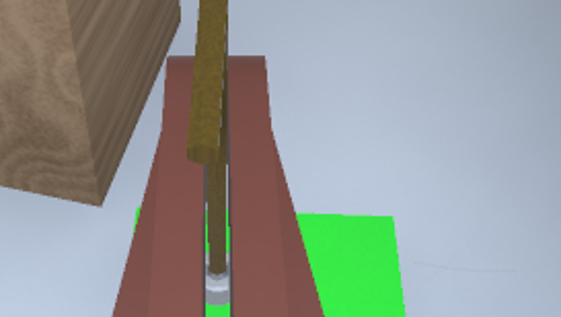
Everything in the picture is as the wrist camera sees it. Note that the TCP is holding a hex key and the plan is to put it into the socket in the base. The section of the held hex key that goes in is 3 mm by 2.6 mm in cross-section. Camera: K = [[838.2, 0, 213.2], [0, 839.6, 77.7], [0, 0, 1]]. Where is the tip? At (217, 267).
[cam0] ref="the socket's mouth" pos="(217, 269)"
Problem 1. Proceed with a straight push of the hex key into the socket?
No. Tilt the hex key's back end 5° to the far side, pivoting on its tip. Then slide it straight in.
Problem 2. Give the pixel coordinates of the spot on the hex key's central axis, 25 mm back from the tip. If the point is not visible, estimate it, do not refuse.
(216, 177)
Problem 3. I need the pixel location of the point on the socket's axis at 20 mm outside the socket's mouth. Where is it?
(217, 189)
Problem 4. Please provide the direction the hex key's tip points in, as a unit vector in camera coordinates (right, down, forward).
[0.01, 0.64, 0.76]
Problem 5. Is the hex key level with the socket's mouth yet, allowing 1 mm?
yes
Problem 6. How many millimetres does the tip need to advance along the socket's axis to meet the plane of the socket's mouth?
0.5 mm
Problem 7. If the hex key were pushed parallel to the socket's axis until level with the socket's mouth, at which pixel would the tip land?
(217, 269)
